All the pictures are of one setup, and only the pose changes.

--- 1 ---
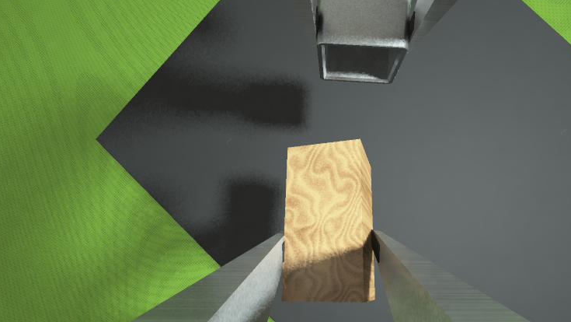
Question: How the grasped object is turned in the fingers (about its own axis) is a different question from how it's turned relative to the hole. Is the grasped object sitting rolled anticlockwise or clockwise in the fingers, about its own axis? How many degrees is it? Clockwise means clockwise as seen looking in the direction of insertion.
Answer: 15° anticlockwise
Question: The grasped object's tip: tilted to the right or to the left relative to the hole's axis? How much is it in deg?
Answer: 4° left
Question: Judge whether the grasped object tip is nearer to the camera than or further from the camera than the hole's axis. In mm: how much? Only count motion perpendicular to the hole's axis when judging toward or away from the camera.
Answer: 12 mm nearer
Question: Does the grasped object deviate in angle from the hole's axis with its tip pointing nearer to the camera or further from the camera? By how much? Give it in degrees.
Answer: 15° further
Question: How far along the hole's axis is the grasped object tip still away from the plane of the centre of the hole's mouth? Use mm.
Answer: 56 mm

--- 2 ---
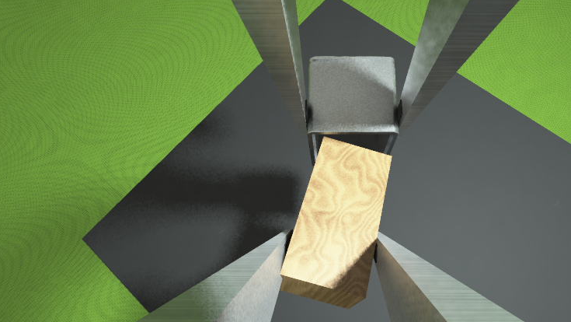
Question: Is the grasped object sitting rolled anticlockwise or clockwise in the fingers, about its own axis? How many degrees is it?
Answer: 9° clockwise
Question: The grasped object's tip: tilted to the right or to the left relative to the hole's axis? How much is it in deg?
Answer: 13° right
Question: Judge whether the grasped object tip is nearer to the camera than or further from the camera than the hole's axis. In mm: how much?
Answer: 0 mm
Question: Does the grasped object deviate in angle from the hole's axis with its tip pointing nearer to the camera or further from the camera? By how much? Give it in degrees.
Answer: 13° further
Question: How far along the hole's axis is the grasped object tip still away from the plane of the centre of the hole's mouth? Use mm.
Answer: 8 mm

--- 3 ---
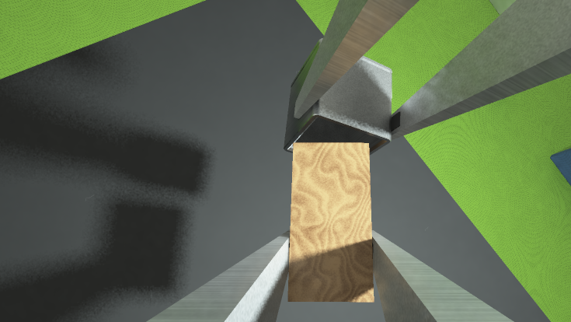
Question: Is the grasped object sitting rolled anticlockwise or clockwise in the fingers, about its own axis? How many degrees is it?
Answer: 0°
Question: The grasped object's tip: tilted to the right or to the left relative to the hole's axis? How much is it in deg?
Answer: 4° left
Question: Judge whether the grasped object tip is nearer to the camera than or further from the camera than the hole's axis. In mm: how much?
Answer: 5 mm nearer
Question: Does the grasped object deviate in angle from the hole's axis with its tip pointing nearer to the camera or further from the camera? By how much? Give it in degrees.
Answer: 1° nearer
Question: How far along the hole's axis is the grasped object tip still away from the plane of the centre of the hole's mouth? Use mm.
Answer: 10 mm

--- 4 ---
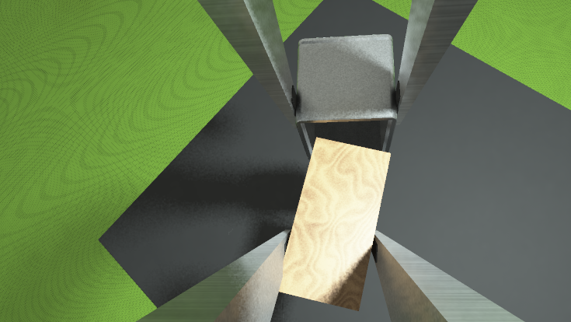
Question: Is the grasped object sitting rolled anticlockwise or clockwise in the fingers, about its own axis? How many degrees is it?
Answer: 0°
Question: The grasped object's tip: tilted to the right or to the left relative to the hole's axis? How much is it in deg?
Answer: 13° right
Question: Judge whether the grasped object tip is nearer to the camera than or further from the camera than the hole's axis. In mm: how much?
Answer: 7 mm further
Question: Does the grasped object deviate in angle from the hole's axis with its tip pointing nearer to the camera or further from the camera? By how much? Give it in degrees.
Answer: 0°
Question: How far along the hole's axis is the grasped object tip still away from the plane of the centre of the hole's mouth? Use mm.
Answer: 7 mm
